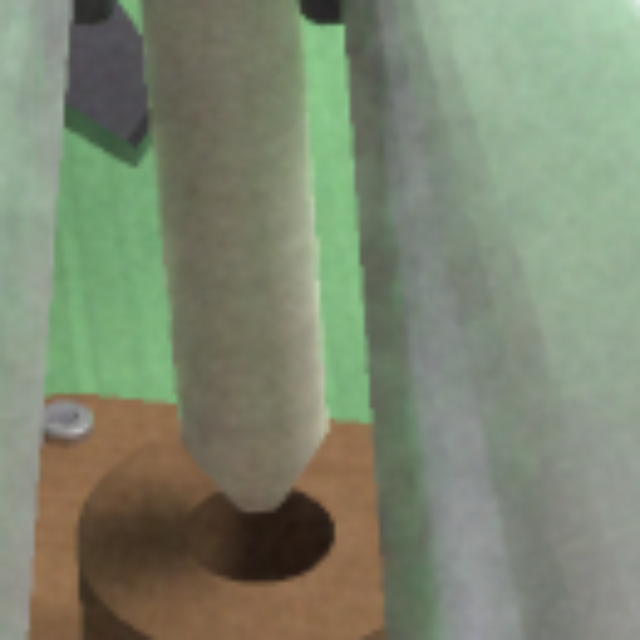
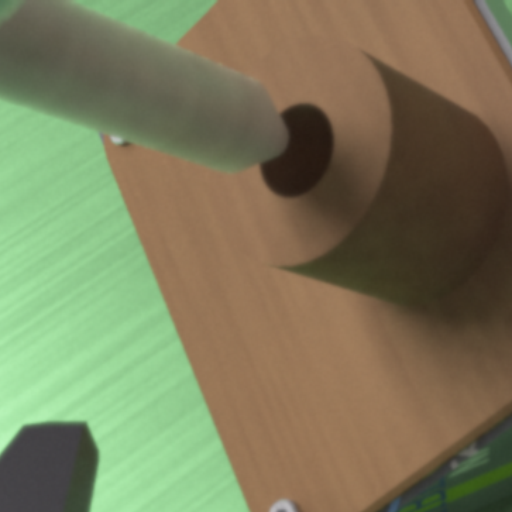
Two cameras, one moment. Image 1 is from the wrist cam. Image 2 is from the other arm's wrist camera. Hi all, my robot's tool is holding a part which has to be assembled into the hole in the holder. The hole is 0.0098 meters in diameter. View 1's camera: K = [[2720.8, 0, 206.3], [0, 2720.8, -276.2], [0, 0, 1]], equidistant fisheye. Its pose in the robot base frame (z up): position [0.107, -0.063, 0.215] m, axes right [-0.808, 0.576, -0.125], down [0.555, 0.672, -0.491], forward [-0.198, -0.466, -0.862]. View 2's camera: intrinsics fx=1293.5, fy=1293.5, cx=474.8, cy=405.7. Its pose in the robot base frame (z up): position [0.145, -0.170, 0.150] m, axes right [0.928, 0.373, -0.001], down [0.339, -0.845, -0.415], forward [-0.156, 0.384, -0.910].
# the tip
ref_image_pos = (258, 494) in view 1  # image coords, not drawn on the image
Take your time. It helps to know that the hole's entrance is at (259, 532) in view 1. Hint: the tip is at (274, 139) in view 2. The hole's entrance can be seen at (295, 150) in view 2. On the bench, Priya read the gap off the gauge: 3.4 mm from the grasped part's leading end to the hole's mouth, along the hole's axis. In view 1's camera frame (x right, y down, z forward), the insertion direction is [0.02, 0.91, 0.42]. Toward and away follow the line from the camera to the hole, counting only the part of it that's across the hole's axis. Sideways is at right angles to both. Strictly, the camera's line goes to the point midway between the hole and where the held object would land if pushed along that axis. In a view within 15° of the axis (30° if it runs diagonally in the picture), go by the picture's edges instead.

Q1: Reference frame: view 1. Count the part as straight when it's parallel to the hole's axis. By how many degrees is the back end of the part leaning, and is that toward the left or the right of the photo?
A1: 3°, toward the left.

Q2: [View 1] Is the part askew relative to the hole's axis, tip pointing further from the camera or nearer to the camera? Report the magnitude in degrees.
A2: nearer, 1 degree
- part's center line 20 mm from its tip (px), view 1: (238, 239)
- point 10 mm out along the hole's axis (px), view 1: (258, 414)
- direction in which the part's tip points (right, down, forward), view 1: [0.07, 0.91, 0.41]
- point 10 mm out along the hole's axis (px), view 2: (226, 120)
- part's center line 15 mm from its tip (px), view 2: (163, 97)
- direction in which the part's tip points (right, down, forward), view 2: [0.52, 0.07, 0.85]
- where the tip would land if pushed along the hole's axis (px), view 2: (297, 149)
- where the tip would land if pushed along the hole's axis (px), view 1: (258, 534)

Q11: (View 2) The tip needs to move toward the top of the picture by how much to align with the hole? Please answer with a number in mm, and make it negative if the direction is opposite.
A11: -0.2
